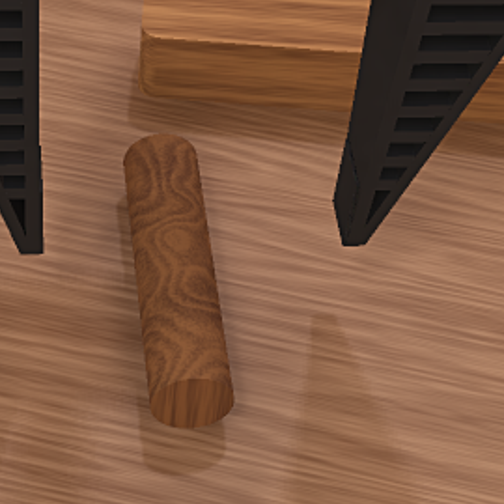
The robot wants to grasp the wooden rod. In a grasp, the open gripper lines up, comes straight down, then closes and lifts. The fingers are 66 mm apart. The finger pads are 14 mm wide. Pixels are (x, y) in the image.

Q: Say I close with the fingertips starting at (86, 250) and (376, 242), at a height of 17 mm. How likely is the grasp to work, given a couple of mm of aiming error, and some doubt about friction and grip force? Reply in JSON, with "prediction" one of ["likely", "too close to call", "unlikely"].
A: {"prediction": "unlikely"}
